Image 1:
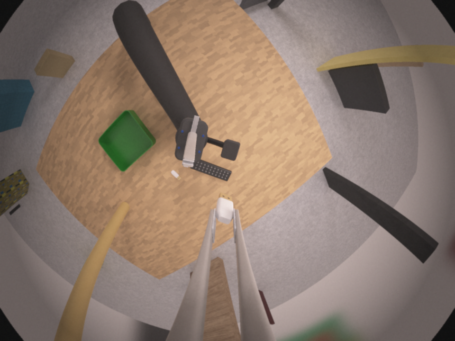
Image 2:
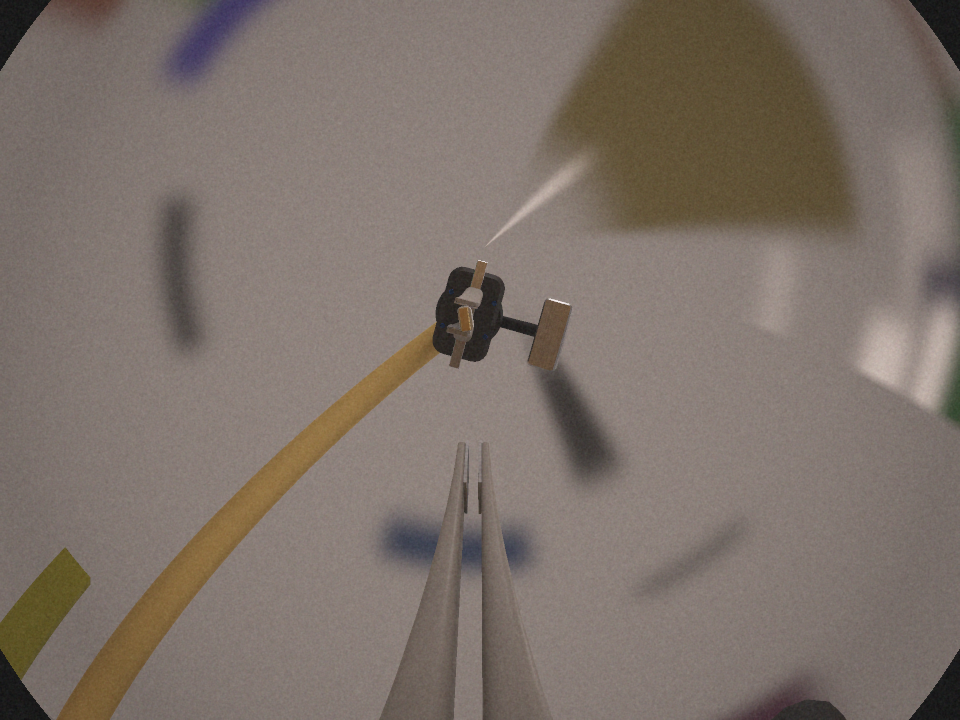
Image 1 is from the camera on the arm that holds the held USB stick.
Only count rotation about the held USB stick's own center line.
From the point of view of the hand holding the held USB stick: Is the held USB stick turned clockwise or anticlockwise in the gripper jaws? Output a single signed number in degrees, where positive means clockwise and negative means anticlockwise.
23.7
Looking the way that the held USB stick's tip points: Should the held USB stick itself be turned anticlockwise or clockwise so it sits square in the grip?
anticlockwise
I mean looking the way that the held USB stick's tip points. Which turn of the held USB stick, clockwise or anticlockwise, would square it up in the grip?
anticlockwise
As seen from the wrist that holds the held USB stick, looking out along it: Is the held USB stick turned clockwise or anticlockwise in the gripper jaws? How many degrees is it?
clockwise, 23.7°
